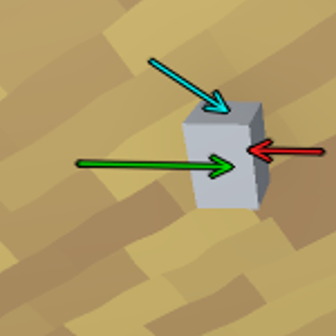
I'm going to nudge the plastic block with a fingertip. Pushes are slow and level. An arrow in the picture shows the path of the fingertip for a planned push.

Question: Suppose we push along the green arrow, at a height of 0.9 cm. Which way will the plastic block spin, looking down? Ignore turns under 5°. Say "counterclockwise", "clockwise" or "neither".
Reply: counterclockwise
